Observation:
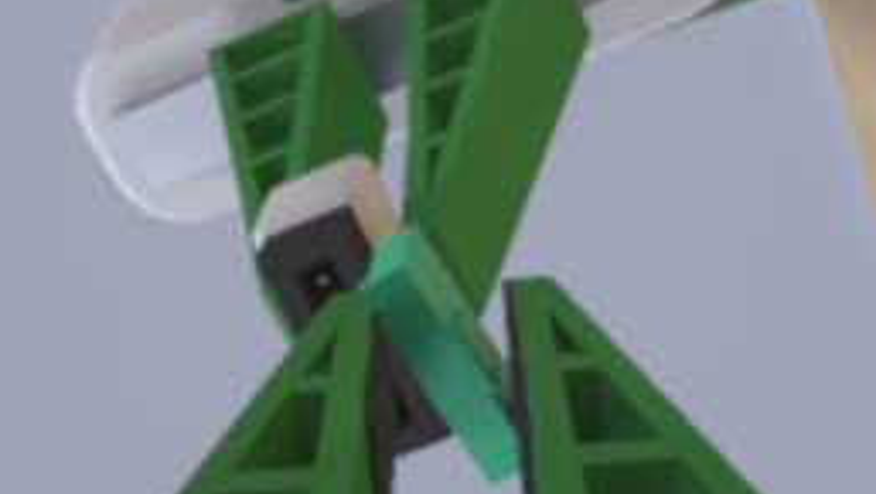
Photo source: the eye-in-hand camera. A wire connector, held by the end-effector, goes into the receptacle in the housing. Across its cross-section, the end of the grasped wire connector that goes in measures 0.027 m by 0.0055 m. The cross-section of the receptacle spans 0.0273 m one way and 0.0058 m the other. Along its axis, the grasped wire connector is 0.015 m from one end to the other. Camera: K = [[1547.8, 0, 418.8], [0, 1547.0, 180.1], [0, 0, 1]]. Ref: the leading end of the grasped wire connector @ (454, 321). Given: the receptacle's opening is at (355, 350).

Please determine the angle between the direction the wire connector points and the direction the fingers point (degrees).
4°

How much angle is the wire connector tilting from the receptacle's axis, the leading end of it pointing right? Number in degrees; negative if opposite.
0

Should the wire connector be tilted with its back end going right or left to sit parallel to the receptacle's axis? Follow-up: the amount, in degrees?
0°

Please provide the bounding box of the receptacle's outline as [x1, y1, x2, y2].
[291, 257, 417, 438]

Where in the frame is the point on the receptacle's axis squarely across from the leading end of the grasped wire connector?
(340, 417)

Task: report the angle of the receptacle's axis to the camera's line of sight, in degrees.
28°

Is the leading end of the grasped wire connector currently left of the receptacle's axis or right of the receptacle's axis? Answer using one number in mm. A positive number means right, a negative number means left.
11.9

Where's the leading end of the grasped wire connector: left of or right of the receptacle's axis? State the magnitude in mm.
Right, 11.9 mm

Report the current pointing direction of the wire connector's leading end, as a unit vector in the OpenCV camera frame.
[0.06, -0.35, 0.93]

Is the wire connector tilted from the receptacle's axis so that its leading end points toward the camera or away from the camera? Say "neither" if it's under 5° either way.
neither

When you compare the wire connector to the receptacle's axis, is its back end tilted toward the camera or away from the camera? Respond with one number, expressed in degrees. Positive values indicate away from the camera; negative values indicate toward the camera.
0

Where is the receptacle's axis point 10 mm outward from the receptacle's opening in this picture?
(347, 385)

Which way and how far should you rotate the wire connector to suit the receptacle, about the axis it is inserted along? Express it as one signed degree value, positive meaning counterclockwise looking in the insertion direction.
-7°

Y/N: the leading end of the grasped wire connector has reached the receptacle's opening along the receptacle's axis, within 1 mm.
No

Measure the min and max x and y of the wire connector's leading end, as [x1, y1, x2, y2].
[375, 221, 530, 416]

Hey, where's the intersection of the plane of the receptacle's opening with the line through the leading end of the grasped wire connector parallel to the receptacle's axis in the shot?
(460, 259)

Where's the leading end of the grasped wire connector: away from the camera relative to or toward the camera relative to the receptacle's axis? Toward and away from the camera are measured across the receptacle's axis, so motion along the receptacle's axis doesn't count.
Toward

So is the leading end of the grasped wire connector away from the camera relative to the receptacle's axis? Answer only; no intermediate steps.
No

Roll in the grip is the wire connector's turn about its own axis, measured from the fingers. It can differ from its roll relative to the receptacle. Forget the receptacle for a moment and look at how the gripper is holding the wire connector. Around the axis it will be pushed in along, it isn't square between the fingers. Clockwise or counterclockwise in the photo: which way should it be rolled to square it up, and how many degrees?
clockwise, 27 degrees

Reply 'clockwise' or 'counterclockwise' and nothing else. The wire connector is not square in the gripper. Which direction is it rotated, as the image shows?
counterclockwise
